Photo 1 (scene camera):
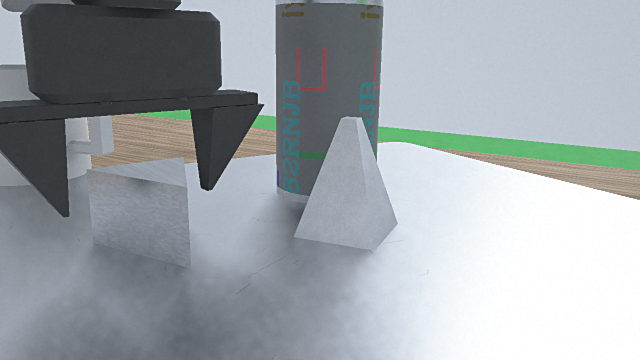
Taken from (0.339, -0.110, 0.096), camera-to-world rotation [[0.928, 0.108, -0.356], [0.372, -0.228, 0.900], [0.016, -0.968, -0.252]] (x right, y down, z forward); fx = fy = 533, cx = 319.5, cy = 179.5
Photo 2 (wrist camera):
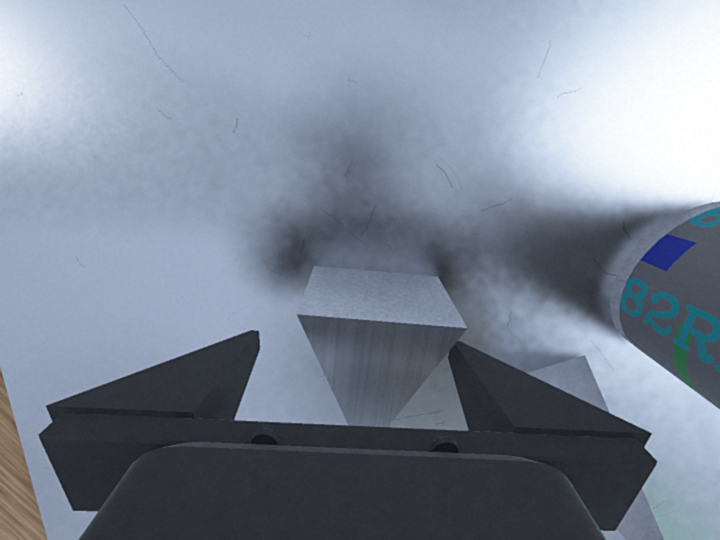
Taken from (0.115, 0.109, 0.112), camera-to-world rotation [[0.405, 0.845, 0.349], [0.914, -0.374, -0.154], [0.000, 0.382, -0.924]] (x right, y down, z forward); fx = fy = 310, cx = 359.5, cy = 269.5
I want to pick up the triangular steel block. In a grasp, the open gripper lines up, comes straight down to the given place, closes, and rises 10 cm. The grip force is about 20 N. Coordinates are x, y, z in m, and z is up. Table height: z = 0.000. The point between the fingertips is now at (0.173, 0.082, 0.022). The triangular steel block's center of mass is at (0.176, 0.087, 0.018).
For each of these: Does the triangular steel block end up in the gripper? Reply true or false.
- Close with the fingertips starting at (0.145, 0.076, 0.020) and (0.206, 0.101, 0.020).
true
